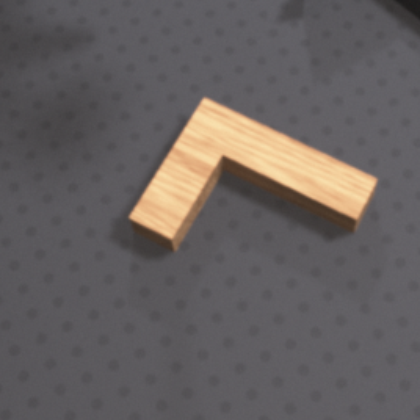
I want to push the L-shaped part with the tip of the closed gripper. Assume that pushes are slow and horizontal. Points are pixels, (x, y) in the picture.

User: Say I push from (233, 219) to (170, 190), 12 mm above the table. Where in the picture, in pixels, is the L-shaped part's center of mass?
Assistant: (244, 174)

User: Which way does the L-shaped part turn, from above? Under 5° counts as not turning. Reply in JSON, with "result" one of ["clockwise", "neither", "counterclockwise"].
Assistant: {"result": "clockwise"}
